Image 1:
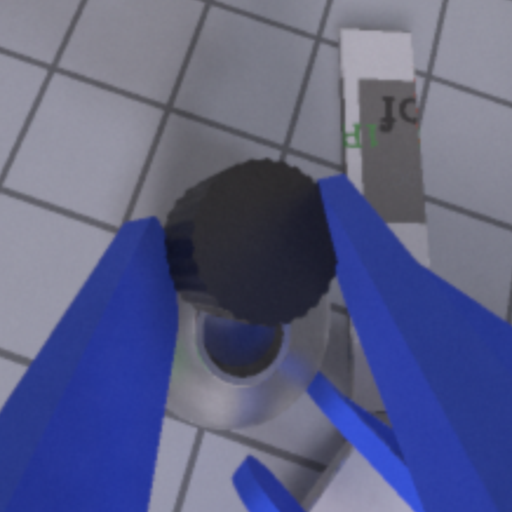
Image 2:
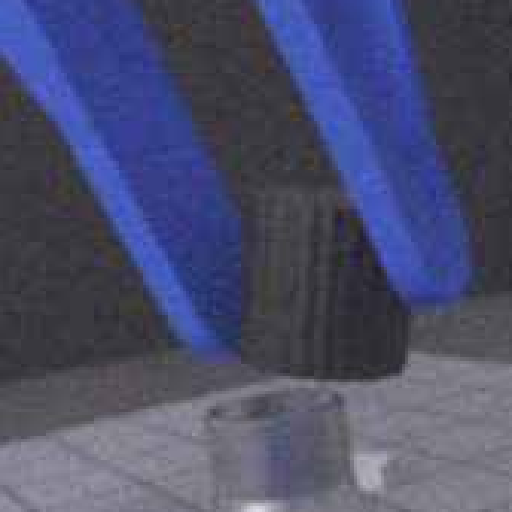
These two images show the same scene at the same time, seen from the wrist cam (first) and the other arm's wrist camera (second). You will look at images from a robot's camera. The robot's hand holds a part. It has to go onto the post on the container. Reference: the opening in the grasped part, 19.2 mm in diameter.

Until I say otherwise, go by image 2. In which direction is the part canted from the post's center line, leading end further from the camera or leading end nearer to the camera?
Further

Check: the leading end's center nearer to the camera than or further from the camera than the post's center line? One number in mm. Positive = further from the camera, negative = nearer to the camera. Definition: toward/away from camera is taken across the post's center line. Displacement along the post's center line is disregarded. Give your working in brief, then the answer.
Leading end at (321, 357), post at (273, 404)
Gap along the axis ≈ 3.0 mm
Pushed straight on, it lands at (323, 377)
Its miss has a component of 19.3 px further from the camera
Scale that way ≈ 1.43 px/mm
Offset = 19.3 / 1.43 = 13.5 mm
Answer: 13.5

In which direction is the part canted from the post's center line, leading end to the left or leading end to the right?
Left

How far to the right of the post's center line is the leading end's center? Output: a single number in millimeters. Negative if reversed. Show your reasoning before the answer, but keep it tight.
Leading end at (321, 357), post at (273, 404)
Gap along the axis ≈ 3.0 mm
Pushed straight on, it lands at (323, 377)
Its miss has a component of 53.6 px to the right
Scale that way ≈ 7.64 px/mm
Offset = 53.6 / 7.64 = 7.0 mm
Answer: 7.0
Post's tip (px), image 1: (243, 331)
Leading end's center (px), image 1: (224, 244)
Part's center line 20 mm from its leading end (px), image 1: (263, 238)
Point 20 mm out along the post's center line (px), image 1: (256, 351)
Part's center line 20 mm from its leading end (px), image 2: (332, 213)
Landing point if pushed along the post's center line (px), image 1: (223, 243)

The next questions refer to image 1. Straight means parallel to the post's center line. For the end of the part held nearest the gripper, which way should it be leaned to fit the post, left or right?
left

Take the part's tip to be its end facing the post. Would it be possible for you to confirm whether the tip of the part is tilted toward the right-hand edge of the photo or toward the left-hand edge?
It is tilted toward the left-hand edge.
